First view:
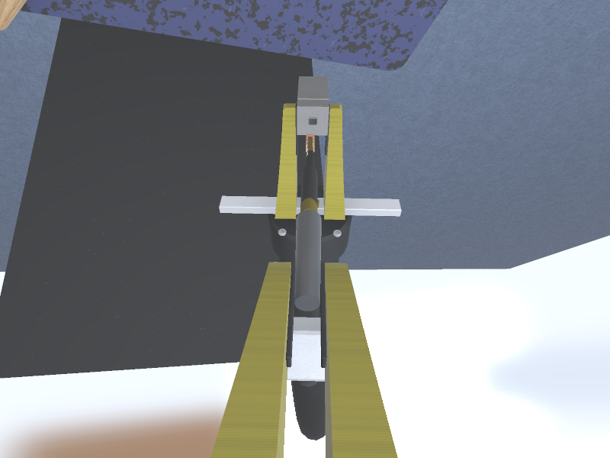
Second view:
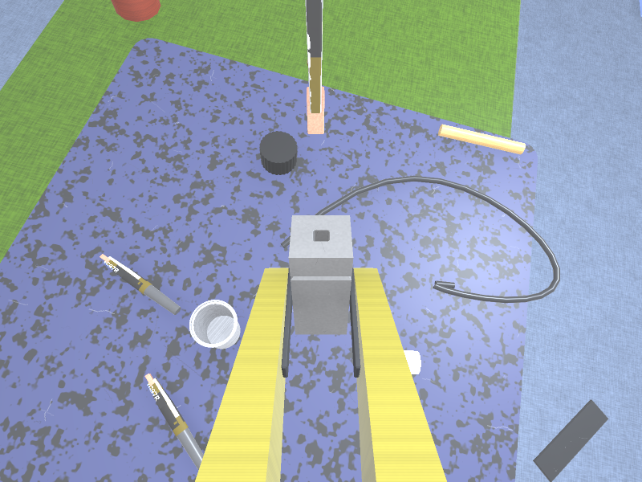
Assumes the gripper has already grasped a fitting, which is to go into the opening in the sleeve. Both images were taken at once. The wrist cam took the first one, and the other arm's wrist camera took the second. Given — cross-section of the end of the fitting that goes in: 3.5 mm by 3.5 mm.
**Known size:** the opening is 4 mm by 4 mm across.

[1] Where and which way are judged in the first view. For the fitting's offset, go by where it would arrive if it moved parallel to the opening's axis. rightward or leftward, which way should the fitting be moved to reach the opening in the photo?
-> rightward
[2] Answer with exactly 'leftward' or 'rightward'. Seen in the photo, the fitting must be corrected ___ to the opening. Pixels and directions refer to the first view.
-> rightward
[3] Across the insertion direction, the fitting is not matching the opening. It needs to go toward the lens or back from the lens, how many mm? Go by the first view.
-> Back from the lens, 6.6 mm.
